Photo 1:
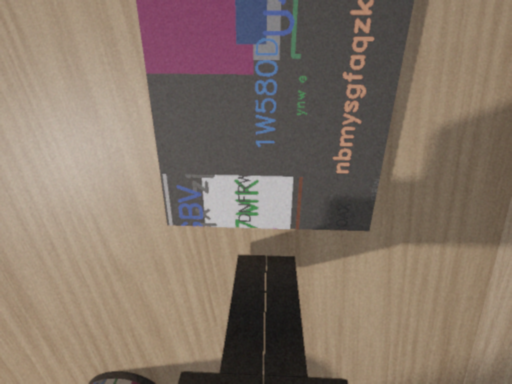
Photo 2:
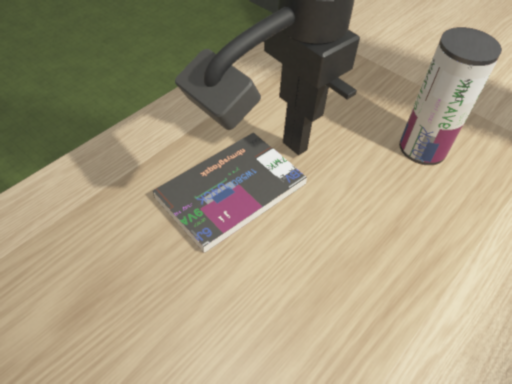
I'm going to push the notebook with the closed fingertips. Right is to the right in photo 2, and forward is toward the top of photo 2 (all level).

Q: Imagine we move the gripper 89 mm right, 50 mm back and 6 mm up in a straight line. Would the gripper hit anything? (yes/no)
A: no
